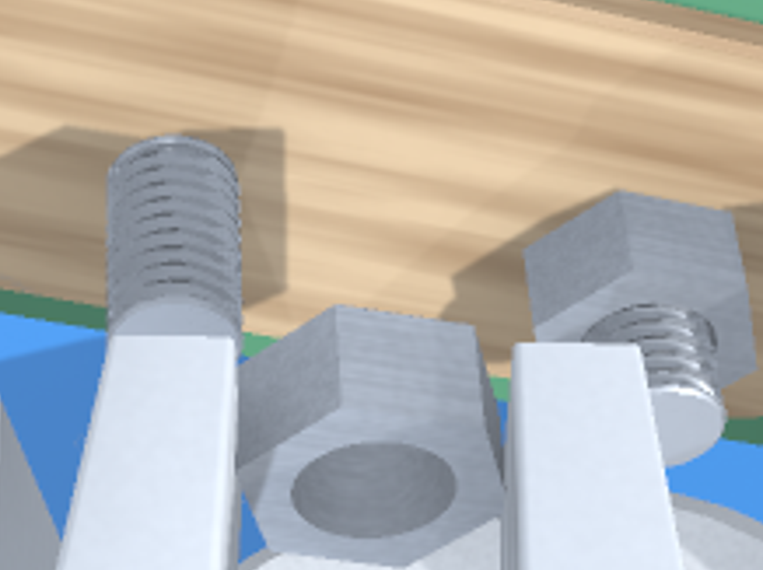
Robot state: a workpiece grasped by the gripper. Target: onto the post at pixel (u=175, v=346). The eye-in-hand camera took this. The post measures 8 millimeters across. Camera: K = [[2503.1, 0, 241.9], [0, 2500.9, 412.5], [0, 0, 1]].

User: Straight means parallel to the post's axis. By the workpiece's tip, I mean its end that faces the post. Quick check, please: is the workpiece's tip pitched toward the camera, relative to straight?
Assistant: Yes
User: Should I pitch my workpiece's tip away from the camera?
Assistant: Yes.
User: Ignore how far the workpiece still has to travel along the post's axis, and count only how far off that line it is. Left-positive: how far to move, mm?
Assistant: 10.3 mm
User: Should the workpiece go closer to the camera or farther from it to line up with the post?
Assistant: Farther
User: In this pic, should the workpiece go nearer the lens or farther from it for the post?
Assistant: Farther
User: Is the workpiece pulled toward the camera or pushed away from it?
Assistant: pulled
